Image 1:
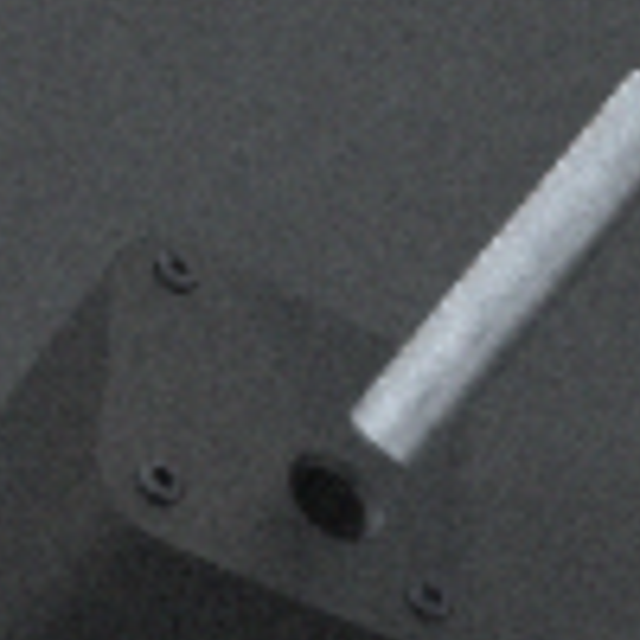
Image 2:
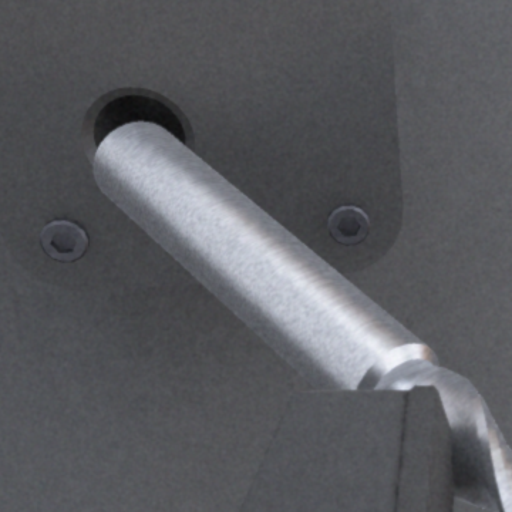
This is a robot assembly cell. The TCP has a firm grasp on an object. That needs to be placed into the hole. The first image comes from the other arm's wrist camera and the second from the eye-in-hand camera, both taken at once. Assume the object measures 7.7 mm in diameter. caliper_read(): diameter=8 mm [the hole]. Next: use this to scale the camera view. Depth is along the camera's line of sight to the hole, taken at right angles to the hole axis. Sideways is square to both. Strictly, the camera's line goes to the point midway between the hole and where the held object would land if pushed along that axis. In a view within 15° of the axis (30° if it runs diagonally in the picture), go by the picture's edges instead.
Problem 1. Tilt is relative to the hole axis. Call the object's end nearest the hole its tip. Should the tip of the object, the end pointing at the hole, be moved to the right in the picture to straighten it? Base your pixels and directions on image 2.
Yes
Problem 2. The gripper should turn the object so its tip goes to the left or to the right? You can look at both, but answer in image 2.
So the tip goes to the right.
